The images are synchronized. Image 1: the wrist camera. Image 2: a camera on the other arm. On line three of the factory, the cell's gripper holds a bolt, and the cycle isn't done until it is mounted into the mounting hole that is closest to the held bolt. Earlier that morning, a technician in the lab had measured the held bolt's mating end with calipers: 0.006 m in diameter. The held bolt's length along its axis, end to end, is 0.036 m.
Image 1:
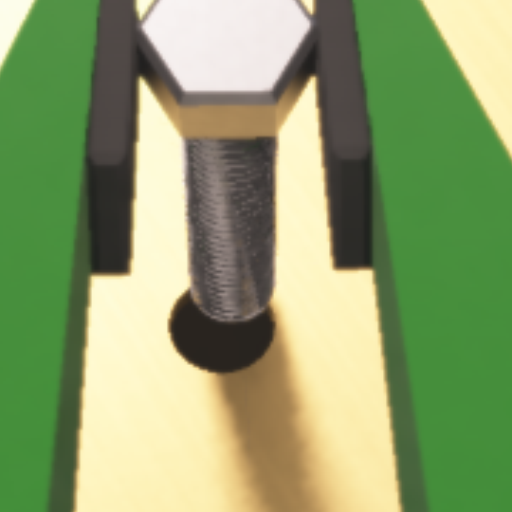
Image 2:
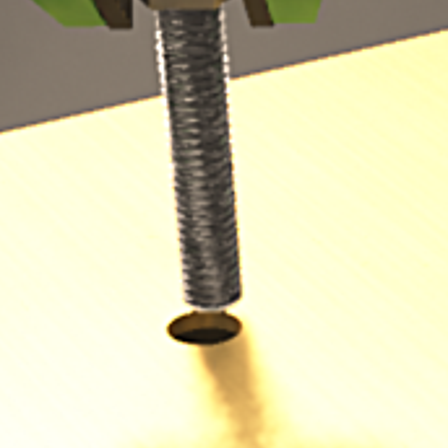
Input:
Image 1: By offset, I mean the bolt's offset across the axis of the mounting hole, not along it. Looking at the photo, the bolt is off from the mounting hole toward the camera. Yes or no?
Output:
No

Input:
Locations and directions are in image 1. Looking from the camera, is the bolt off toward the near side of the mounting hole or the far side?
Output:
Far side

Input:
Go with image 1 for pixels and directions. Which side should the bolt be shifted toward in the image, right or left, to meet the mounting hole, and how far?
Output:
Left, 0.8 mm

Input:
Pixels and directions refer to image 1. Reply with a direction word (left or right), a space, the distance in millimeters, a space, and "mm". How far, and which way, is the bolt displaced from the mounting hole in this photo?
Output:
right 0.8 mm

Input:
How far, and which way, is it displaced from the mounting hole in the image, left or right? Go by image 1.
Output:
0.8 mm right

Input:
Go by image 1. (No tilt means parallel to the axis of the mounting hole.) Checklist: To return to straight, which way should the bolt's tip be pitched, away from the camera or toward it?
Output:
The tip should be pitched 4.1° toward the camera.

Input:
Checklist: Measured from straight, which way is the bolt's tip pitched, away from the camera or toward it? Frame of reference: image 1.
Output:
The tip is pitched 4.1° away from the camera.
